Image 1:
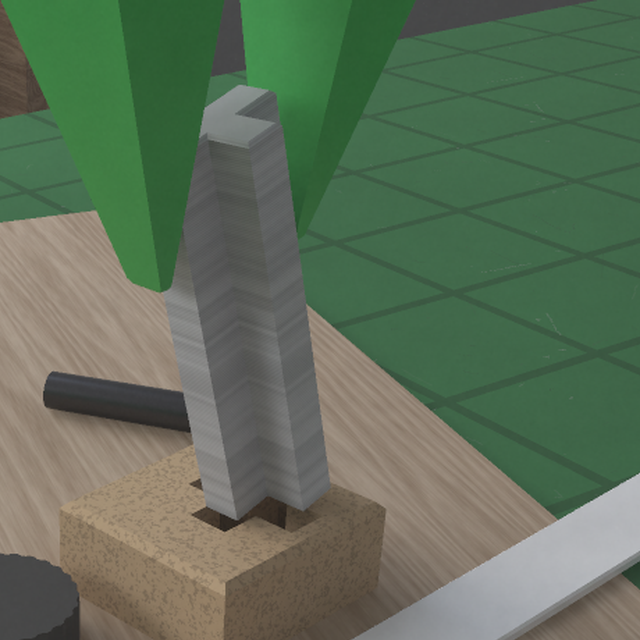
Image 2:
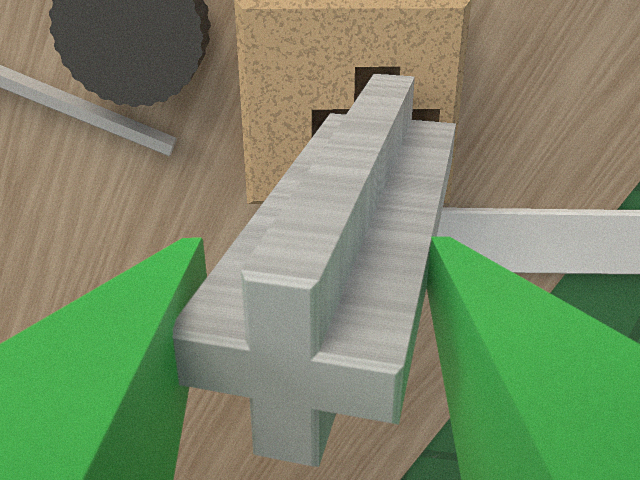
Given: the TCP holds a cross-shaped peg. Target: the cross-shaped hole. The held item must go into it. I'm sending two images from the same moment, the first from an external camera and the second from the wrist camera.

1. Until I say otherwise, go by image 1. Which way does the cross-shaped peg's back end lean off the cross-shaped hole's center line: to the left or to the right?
left

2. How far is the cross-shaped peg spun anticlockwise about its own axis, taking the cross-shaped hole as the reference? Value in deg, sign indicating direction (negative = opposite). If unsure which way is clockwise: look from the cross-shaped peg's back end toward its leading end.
0

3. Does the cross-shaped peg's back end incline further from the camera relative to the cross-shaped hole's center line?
no

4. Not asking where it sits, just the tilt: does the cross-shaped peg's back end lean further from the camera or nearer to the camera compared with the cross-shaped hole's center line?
nearer

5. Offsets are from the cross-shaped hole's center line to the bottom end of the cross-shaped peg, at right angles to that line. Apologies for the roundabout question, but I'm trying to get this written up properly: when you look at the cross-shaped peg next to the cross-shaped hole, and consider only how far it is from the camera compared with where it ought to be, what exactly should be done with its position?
Move it closer to the camera

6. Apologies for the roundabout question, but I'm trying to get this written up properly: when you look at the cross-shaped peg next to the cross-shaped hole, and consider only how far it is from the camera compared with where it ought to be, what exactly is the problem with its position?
It's too far from the camera

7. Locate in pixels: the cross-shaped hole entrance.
(254, 499)

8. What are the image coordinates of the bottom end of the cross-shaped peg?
(265, 480)

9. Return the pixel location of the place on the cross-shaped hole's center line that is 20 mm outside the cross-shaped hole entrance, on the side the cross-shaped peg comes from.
(258, 419)

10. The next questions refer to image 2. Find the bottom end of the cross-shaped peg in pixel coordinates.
(391, 136)

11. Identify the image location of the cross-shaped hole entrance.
(375, 129)

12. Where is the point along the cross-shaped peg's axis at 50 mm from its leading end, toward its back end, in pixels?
(346, 234)

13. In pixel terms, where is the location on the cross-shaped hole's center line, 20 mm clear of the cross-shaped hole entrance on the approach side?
(382, 163)

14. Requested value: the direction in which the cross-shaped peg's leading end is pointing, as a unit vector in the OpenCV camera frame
[0.24, -0.47, 0.85]

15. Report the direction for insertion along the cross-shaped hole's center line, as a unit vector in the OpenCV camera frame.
[-0.01, -0.50, 0.87]

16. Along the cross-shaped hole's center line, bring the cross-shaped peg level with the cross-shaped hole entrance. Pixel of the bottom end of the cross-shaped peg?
(389, 130)

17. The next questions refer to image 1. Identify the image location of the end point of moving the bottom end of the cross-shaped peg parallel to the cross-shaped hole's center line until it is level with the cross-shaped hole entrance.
(265, 494)
